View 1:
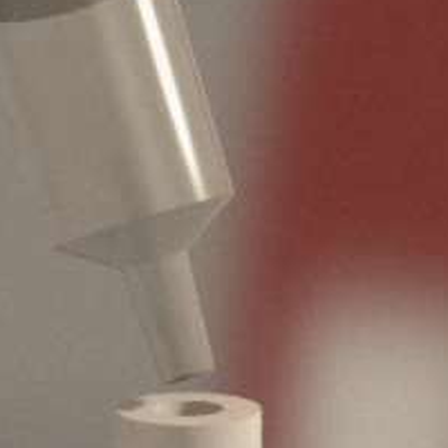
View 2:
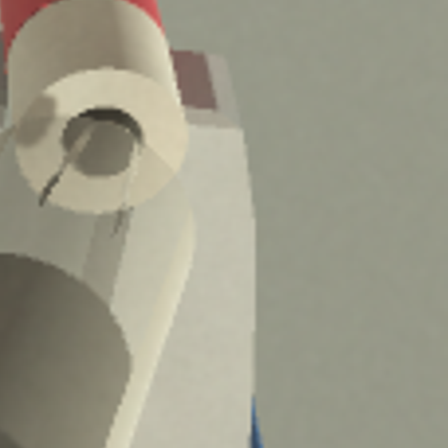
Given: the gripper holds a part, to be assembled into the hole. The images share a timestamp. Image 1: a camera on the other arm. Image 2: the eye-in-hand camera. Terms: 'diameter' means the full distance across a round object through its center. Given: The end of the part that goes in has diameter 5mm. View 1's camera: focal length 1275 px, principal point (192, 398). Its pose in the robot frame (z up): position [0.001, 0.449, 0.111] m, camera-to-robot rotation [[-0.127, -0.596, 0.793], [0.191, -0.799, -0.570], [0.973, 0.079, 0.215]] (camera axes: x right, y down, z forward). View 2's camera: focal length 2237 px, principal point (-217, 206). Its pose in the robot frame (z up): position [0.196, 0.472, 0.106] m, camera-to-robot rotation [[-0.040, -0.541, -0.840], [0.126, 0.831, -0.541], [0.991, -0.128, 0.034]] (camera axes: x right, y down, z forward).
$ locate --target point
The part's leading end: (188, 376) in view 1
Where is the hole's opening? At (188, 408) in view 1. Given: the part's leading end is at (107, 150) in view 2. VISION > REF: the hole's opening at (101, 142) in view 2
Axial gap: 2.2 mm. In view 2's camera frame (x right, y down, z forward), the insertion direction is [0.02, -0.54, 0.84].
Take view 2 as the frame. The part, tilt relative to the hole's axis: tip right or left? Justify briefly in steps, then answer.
Tip at (107, 150)
20 mm back along its center line: (45, 286)
If it were straight, that would be at (142, 337)
The difference has a component of 86.2 px left
At about 18.16 px/mm, that's 86.2 / 18.16 = 4.7 mm
Its back end leans asin(4.7 / 20) = 14° that way, so its tip points right
=> right

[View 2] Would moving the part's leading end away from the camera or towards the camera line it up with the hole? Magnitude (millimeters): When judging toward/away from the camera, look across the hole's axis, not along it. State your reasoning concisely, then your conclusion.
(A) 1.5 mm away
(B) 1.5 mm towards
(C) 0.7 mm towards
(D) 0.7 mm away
View 2: tip at (107, 150), hole at (101, 142)
View 1: tip at (188, 376), hole at (188, 408)
Let g be the gap along the axis, d the offset away from view 2's camera, and s the offset to the right in view 2
s ≈ 0.3 mm
In view 2 it looks 0.6 mm out along the axis: 0.53 g + 0.85 d = 0.6
In view 1 it looks 2.4 mm out along the axis: 0.97 g - 0.21 d + 0.07 s = 2.4
Solving: g = 2.3 mm, d = -0.7 mm
=> D

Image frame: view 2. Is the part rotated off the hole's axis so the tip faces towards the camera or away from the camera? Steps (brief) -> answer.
Tip at (107, 150)
20 mm back along its center line: (45, 286)
If it were straight, that would be at (142, 337)
The difference has a component of 56.9 px towards the camera
At about 14.47 px/mm, that's 56.9 / 14.47 = 3.9 mm
Its back end leans asin(3.9 / 20) = 11° that way, so its tip points away from the camera
=> away
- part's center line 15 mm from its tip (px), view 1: (130, 184)
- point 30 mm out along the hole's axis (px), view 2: (155, 435)
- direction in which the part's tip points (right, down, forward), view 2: [0.30, -0.40, 0.87]
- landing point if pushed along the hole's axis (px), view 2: (104, 132)
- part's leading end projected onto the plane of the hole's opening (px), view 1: (188, 405)

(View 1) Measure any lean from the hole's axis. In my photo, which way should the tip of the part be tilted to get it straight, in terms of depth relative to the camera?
Away from the camera
